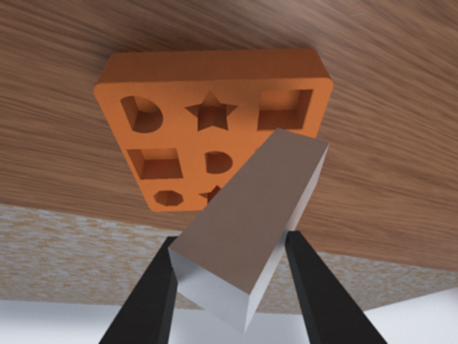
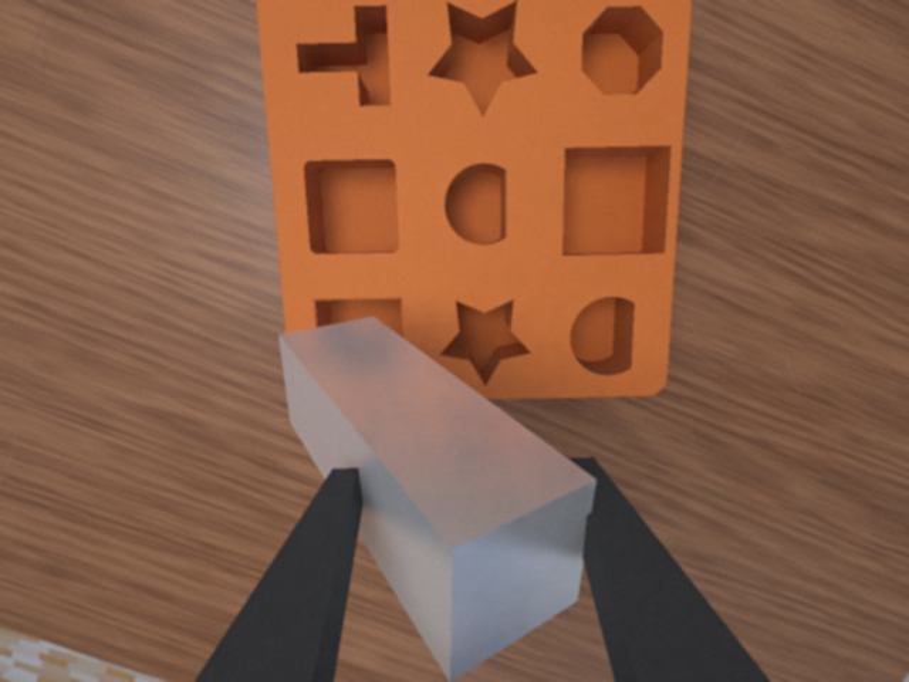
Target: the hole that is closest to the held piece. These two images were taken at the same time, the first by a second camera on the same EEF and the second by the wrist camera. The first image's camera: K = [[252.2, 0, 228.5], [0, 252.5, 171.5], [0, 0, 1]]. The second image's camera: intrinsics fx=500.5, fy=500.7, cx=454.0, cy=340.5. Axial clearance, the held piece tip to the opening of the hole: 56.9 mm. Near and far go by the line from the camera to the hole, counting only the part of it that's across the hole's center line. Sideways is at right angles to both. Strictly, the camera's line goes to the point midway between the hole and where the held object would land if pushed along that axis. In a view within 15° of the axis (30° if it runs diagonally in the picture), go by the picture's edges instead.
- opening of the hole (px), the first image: (283, 111)
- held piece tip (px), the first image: (297, 156)
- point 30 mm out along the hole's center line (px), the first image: (289, 133)
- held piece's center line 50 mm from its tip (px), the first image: (272, 194)
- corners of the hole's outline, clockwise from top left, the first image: (261, 91), (313, 89), (302, 129), (257, 131)
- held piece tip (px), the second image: (332, 369)
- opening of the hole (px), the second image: (360, 341)
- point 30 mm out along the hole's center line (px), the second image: (348, 354)
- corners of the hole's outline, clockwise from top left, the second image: (314, 300), (400, 298), (404, 381), (320, 383)
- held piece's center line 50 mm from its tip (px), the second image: (382, 424)
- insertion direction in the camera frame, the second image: [0.00, -0.20, 0.98]
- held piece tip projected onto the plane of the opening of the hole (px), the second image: (357, 342)
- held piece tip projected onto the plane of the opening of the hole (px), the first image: (284, 111)
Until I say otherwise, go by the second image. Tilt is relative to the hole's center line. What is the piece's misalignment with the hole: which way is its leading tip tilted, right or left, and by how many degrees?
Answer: Left, 32 degrees
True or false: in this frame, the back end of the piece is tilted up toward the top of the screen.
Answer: False
